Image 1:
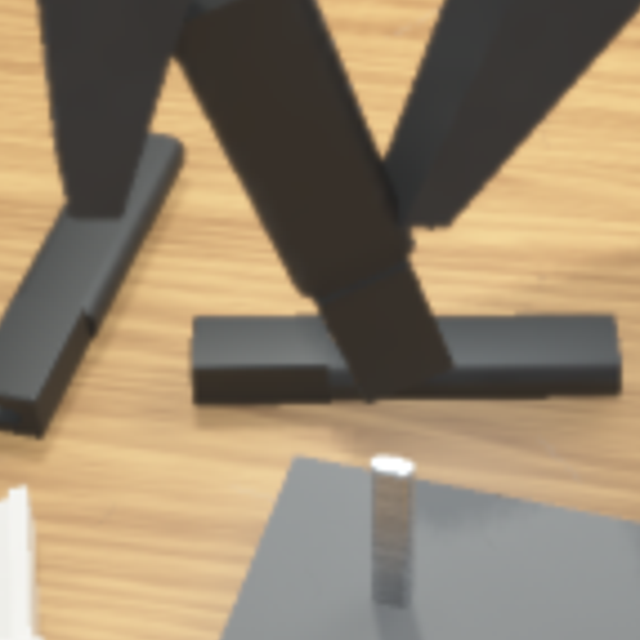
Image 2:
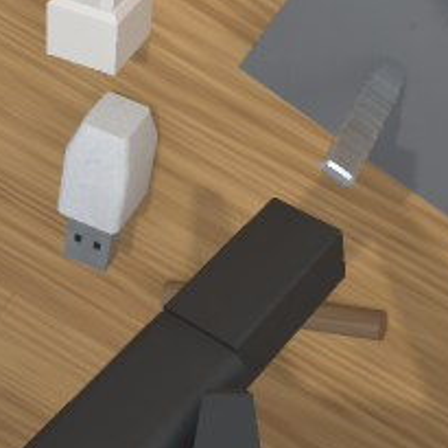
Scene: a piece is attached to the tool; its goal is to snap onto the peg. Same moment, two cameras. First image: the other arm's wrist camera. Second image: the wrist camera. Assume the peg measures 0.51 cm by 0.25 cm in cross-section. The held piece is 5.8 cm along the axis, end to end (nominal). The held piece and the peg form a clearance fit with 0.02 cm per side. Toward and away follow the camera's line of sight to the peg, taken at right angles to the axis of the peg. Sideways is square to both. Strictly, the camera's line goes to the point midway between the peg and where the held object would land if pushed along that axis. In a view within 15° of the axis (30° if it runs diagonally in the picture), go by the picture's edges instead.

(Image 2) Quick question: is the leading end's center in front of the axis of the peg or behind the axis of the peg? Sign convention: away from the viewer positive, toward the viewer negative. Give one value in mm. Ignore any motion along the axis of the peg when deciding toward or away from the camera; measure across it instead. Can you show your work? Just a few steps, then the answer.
Image 2: leading end at [310, 235], peg at [336, 176]
Image 1: leading end at [400, 361], peg at [392, 465]
Let g be the gap along the axis, d the offset away from image 2's camera, and s the offset to the right in image 2
s ≈ 0.6 mm
In image 2 it looks 7.3 mm out along the axis: 0.71 g + 0.71 d = 7.3
In image 1 it looks 11.2 mm out along the axis: 0.67 g - 0.74 d - 0.06 s = 11.2
Solving: g = 13.4 mm, d = -3.1 mm
Final answer: -3.1
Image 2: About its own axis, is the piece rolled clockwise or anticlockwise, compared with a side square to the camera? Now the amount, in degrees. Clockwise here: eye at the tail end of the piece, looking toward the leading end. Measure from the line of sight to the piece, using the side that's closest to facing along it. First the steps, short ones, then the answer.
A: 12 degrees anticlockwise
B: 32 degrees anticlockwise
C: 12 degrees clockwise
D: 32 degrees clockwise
Across its leading end, its midline runs from [275, 217] to [345, 253]
Square to the camera, that would run from [279, 203] to [341, 267]
So it's rolled about 32° anticlockwise
Final answer: B
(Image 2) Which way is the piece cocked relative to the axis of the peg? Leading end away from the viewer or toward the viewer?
Toward
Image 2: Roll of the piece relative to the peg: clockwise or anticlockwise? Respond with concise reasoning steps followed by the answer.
Across its leading end, its midline runs from [275, 217] to [345, 253]
Matched to the peg, that would run from [279, 203] to [341, 267]
So it's rolled about 32° anticlockwise
Final answer: Anticlockwise
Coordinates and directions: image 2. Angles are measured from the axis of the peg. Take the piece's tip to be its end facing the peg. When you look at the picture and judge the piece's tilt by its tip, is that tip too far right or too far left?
The tip is too far right.
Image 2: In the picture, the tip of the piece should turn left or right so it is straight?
left
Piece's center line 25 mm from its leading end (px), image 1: [334, 219]
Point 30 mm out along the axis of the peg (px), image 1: [393, 266]
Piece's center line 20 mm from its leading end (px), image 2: [193, 360]
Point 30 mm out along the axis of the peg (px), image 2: [240, 358]
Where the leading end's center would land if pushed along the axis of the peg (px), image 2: [348, 162]
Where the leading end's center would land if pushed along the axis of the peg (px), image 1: [399, 445]
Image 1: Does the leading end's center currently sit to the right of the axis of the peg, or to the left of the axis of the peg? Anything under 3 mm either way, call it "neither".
neither
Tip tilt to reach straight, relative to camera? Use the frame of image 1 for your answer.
10° toward the camera.
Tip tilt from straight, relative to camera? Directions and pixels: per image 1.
10° away from the camera.
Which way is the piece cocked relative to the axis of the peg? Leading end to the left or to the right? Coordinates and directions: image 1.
Right
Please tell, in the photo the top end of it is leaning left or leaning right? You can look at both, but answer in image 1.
left
